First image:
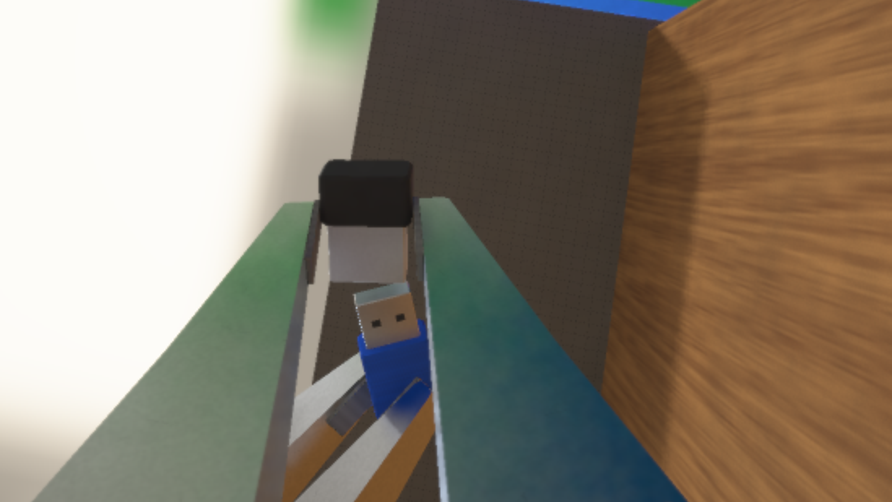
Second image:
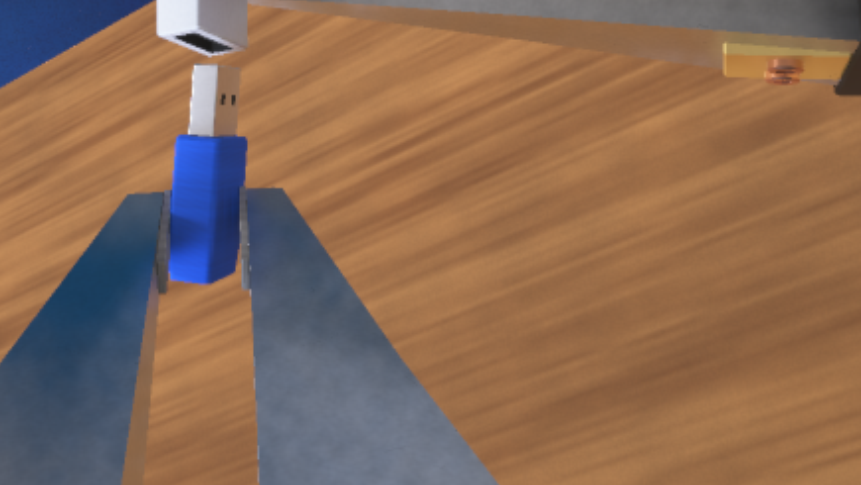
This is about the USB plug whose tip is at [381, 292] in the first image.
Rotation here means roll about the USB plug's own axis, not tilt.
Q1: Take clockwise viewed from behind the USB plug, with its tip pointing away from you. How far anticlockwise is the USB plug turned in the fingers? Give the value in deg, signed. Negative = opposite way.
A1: 19

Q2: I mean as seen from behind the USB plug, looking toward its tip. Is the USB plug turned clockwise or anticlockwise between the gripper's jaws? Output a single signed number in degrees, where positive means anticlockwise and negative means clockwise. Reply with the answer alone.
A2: 19

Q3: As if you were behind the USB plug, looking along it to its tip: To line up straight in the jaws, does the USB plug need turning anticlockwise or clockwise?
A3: Clockwise
